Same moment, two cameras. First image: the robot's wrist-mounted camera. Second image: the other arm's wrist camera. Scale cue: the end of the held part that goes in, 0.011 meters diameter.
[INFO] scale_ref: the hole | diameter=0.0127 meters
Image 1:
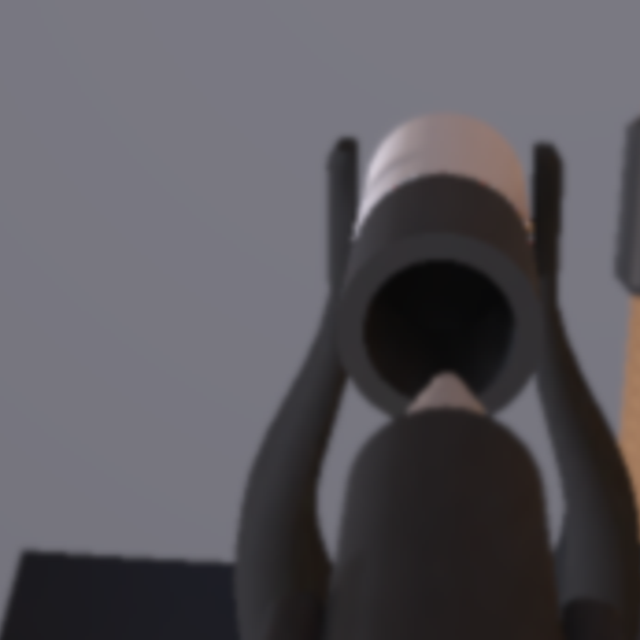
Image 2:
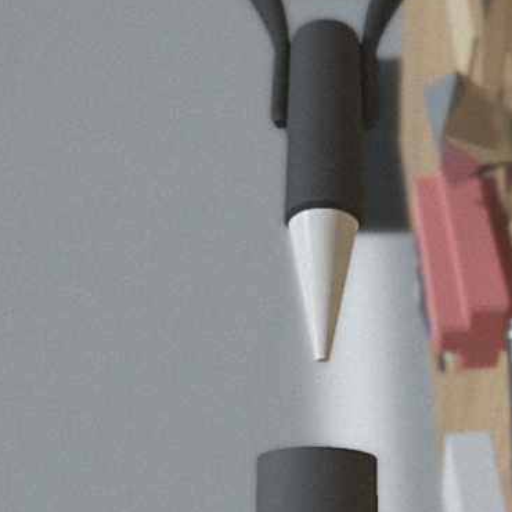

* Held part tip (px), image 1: (447, 388)
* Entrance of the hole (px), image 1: (439, 332)
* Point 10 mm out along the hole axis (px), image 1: (438, 368)
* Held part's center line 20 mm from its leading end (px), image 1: (445, 480)
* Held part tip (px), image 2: (322, 360)
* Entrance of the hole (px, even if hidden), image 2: (317, 460)
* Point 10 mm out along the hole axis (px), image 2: (317, 392)
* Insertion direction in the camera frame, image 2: [0.00, 0.95, -0.32]
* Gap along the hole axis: 14.8 mm
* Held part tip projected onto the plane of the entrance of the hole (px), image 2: (322, 460)
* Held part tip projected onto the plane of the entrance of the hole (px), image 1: (448, 333)
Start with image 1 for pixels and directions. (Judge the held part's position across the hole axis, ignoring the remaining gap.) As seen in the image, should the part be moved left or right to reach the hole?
Left
